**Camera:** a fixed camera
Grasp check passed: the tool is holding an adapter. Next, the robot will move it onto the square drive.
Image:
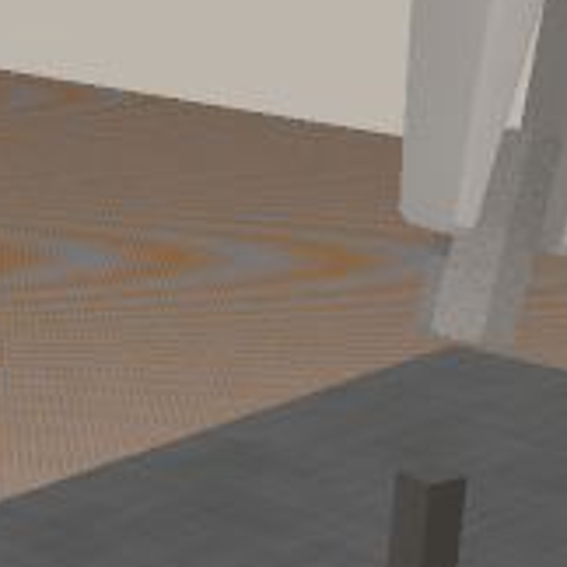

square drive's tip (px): x=431, y=472
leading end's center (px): x=461, y=338
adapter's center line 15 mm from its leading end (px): x=490, y=222
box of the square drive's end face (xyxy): [394, 461, 469, 484]
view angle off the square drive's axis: 71.0°
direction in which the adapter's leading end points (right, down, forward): [-0.18, 0.96, 0.23]
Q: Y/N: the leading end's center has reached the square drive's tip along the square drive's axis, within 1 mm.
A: no
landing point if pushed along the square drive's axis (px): x=452, y=429
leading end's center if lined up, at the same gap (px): x=441, y=376
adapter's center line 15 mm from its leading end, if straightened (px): x=474, y=223
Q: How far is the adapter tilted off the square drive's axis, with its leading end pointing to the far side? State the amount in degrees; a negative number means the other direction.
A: -11.0
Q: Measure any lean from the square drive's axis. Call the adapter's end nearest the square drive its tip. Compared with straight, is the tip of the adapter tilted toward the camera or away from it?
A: The tip is tilted 11.0° toward the camera.
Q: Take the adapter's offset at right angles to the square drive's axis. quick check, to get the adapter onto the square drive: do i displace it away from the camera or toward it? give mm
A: toward the camera, 18 mm
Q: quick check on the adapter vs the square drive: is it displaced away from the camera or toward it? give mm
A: away from the camera, 18 mm
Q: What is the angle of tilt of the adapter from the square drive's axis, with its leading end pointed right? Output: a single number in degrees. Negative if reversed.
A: -7.7
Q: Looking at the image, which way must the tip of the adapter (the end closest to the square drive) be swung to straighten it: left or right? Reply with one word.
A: right
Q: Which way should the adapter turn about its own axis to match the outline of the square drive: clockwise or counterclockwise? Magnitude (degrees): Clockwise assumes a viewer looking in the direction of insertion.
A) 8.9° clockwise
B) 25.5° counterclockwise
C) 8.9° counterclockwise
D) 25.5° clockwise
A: B
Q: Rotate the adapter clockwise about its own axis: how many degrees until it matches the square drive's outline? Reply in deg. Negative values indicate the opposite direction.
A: -25.5
